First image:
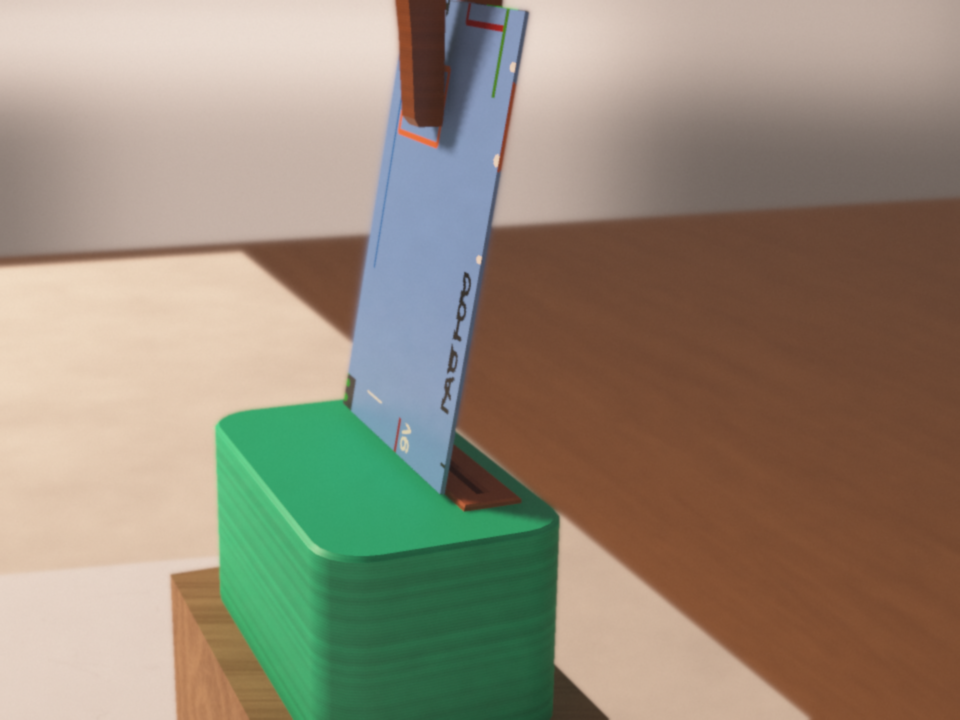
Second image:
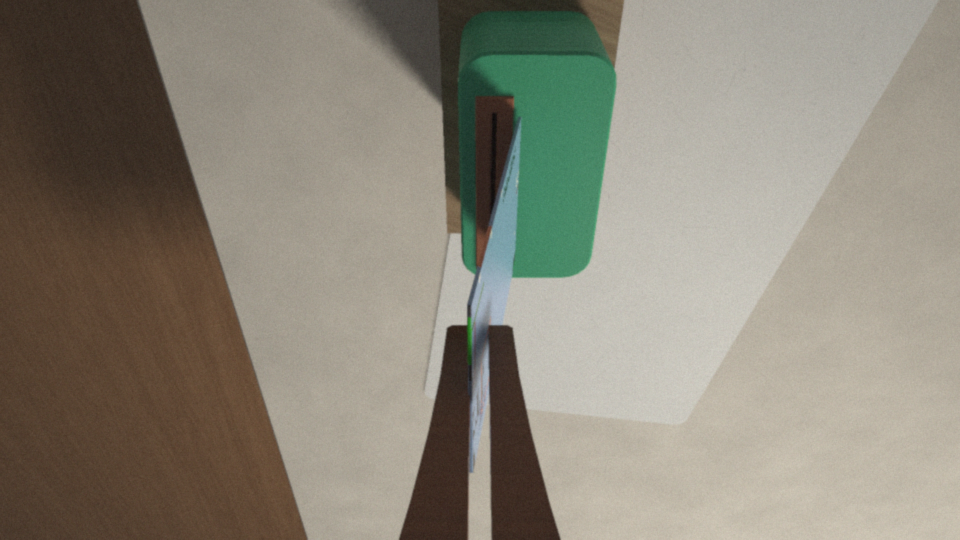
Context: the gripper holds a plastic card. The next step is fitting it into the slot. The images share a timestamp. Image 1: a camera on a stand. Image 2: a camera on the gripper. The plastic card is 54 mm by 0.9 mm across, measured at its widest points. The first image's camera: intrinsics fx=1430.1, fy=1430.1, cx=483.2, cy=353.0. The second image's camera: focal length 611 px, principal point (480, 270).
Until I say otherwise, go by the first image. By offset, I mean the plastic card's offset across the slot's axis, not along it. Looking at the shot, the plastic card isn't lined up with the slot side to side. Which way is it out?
Left
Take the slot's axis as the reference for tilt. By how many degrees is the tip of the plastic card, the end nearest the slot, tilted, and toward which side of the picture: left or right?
9° to the left
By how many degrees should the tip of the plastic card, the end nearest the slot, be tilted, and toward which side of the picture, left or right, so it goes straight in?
9° to the right
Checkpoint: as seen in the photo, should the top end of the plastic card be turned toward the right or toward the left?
left
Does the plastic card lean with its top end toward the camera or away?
away
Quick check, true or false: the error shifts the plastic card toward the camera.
True
